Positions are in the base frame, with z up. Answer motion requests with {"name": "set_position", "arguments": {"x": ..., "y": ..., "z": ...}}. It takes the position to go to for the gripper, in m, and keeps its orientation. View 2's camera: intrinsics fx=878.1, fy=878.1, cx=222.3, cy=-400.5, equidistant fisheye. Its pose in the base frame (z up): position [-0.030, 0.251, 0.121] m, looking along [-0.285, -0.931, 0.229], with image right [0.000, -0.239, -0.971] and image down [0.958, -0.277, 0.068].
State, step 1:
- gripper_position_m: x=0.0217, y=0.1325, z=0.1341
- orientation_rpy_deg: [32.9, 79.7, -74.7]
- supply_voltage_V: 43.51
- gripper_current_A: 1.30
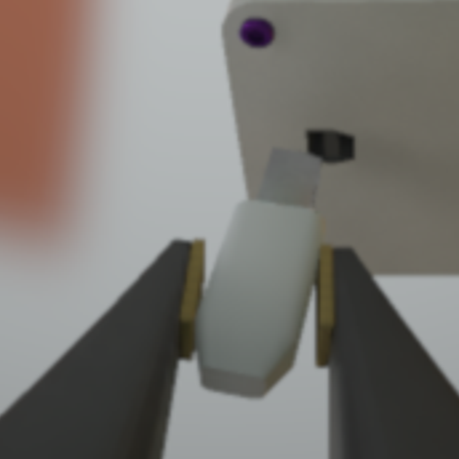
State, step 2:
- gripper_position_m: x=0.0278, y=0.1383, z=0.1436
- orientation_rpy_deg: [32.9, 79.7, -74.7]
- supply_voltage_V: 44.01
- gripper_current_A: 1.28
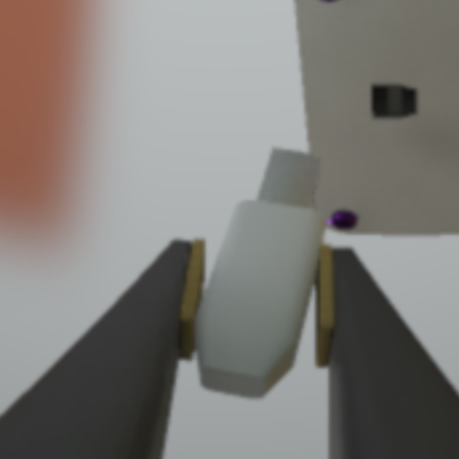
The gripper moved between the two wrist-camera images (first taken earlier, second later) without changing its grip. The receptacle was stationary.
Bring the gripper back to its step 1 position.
{"name": "set_position", "arguments": {"x": 0.0217, "y": 0.1325, "z": 0.1341}}
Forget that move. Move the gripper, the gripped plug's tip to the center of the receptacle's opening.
{"name": "set_position", "arguments": {"x": 0.0210, "y": 0.1244, "z": 0.1300}}
